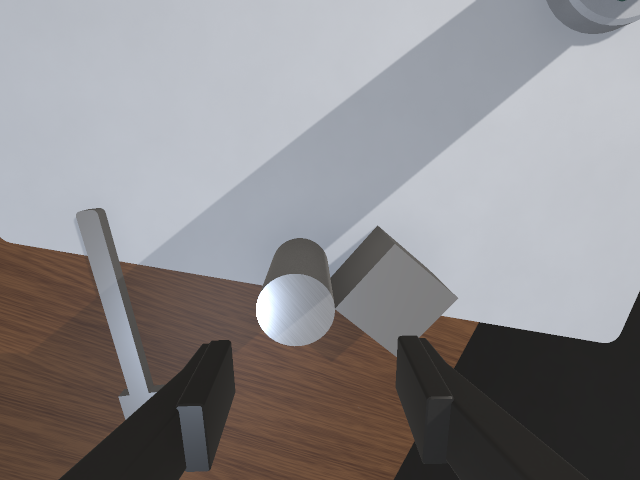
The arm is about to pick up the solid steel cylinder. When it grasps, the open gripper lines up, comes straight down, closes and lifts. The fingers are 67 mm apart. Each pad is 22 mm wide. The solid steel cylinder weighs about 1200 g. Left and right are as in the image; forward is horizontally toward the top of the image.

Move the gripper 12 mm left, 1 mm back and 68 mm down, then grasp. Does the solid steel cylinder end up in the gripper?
Yes.

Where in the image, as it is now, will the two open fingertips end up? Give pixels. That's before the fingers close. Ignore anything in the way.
(239, 301) and (349, 298)

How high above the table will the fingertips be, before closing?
81 mm

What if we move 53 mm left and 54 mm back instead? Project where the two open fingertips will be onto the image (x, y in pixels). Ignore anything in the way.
(121, 475) and (272, 471)

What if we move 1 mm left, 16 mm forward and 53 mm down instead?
(250, 283) and (372, 280)

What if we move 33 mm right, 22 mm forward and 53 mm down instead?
(314, 271) and (435, 269)

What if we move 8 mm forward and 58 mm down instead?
(255, 293) and (372, 291)
